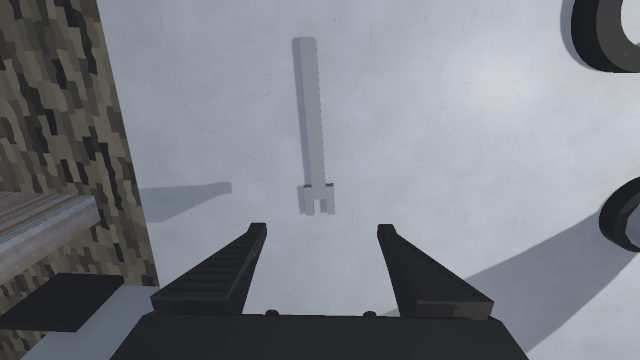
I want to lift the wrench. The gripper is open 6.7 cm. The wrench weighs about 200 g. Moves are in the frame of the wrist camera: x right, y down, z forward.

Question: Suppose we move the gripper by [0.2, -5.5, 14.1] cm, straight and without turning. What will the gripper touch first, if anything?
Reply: The table
